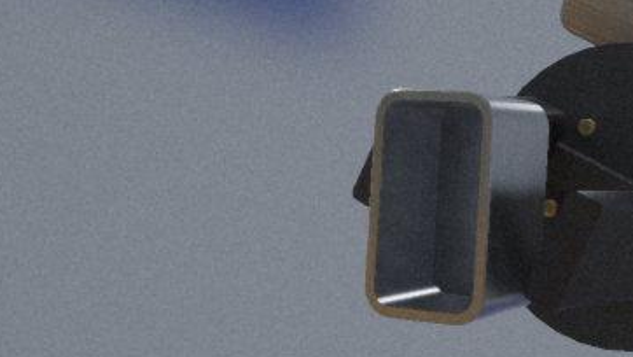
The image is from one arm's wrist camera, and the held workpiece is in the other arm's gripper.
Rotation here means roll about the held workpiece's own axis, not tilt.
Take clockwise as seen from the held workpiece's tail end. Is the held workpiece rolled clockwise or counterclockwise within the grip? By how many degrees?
Clockwise, 23°
